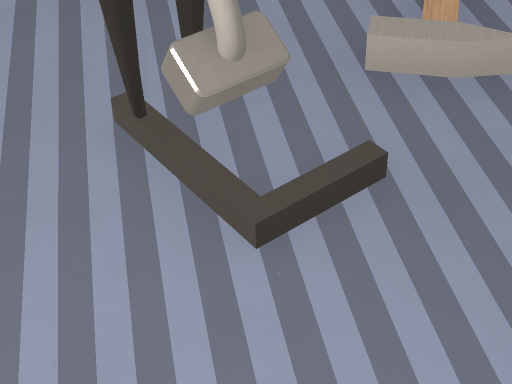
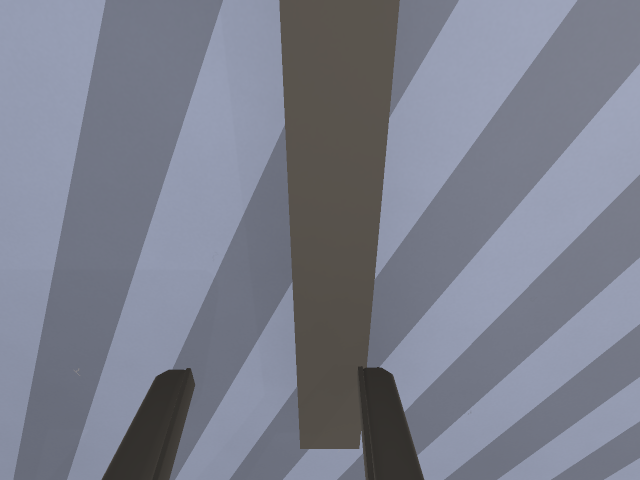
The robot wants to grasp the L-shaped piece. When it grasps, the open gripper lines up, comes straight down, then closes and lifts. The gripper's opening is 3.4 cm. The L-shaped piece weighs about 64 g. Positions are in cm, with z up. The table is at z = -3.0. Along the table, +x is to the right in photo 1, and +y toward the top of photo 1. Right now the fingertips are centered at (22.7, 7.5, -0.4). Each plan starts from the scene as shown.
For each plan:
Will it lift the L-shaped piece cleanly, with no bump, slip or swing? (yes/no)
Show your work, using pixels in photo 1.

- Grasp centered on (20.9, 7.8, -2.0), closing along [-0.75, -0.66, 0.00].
Open fingertips: (121, 132) and (164, 111)
Their height above the table: 1.0 cm
Way in: clear.
The fingers overlap it by 0.8 cm from their tips.
Width at the pads: 1.6 cm
Once gripped, the pads press on it head-on.
Weight: about 64 g
Center of mass: (233, 169), 7.8 cm horizontally from the middle of where it's gripped
The pads can hold that.
Answer: yes

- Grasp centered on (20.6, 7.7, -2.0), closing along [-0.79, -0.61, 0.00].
Open fingertips: (114, 132) and (159, 113)
Their height above the table: 1.0 cm
Way in: clear.
The fingers overlap it by 0.8 cm from their tips.
Width at the pads: 1.5 cm
Once gripped, the pads press on it head-on.
Weight: about 64 g
Center of mass: (233, 169), 8.0 cm horizontally from the middle of where it's gripped
The pads can hold that.
Answer: yes

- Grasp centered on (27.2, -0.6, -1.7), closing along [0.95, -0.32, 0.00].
Open fingertips: (208, 195) and (265, 207)
Their height above the table: 1.3 cm
Way in: a finger hits the L-shaped piece at (268, 197).
Answer: no

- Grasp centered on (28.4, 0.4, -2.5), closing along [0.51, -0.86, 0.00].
Open fingertips: (243, 183) and (273, 216)
Their height above the table: 0.5 cm
Way in: a finger hits the L-shaped piece at (278, 198).
Answer: no
